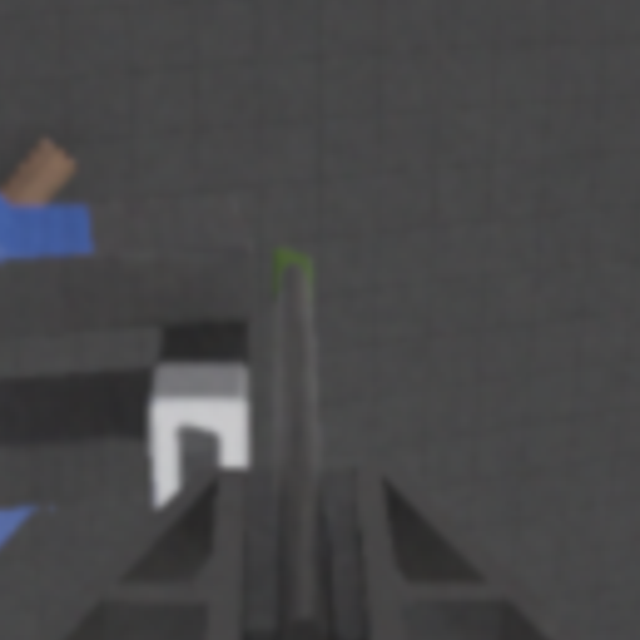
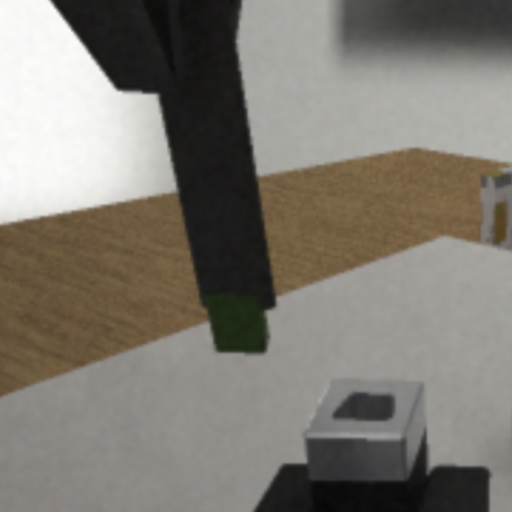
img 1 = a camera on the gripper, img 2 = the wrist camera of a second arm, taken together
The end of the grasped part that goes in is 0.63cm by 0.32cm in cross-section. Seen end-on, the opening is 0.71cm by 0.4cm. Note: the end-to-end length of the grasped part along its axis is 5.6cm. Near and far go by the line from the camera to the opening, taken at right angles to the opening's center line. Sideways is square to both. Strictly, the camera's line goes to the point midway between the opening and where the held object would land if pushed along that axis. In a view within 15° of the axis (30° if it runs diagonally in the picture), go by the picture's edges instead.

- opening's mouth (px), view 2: (366, 405)
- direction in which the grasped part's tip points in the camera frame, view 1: [0.00, -0.50, 0.86]
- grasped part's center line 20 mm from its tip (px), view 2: (223, 219)
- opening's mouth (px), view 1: (199, 458)
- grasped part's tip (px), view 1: (292, 280)
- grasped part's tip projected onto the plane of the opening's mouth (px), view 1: (292, 277)
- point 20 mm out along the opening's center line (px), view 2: (354, 276)
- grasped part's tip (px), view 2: (246, 344)
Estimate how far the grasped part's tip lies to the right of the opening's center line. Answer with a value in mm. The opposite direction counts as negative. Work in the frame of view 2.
-12.2
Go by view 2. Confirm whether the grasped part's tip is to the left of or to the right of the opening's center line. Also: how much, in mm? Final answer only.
12.2 mm left
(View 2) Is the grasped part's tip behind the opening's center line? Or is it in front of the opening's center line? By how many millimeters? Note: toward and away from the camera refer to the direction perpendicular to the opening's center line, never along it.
16.2 mm behind
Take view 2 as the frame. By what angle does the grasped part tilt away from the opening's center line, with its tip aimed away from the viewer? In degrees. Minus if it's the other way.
0
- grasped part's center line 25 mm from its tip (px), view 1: (296, 414)
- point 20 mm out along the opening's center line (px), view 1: (188, 578)
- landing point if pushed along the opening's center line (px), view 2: (247, 348)
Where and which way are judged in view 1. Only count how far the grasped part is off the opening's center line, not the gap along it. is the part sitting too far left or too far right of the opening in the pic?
too far right
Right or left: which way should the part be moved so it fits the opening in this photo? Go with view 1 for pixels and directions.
left
